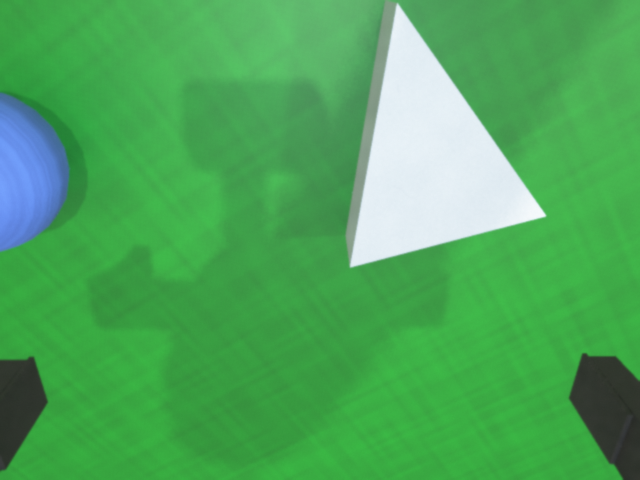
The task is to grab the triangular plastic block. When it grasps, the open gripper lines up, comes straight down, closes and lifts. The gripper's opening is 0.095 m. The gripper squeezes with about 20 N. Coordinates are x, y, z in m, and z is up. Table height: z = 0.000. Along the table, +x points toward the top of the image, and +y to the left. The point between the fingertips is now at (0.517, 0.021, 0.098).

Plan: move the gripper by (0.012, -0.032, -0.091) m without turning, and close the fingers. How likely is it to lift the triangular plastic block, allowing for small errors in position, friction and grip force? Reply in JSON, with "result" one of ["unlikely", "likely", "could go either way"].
{"result": "likely"}
